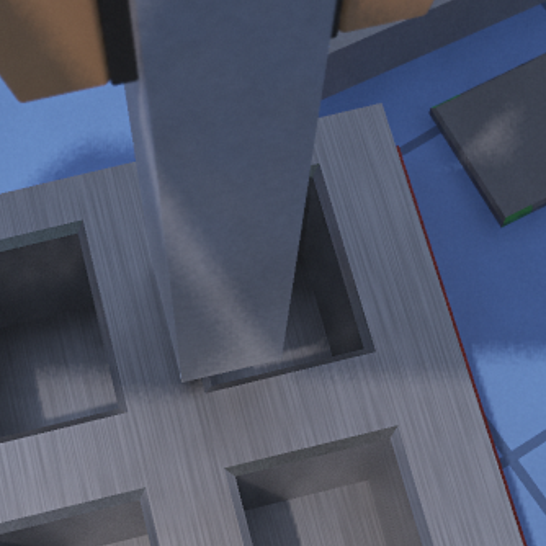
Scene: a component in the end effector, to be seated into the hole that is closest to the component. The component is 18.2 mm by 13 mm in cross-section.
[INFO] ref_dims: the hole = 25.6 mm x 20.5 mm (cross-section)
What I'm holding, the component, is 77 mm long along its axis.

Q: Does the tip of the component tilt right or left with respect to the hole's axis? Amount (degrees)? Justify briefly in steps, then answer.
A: Tip at (214, 306)
50 mm back along its center line: (209, 55)
If it were straight, that would be at (196, 67)
The difference has a component of 13.1 px right
At about 12.29 px/mm, that's 13.1 / 12.29 = 1.1 mm
Its top leans asin(1.1 / 50) = 1° that way, so its tip points left
Answer: Left, 1°
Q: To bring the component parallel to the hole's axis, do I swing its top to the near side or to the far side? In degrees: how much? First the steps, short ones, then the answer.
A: Tip at (214, 306)
50 mm back along its center line: (209, 55)
If it were straight, that would be at (196, 67)
The difference has a component of 12.2 px to the far side
At about 10.84 px/mm, that's 12.2 / 10.84 = 1.1 mm
Its top leans asin(1.1 / 50) = 1° that way, so its tip points to the near side
Answer: Near side, 1°
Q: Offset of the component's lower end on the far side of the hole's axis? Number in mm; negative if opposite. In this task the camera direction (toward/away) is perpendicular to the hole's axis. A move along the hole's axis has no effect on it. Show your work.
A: Tip at (214, 306), hole at (263, 275)
Gap along the axis ≈ 1.7 mm
Pushed straight in, it lands at (215, 311)
Its miss has a component of 35.5 px to the near side
Scale that way ≈ 7.09 px/mm
Offset = 35.5 / 7.09 = 5.0 mm
Answer: -5.0
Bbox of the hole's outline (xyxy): [166, 172, 364, 383]
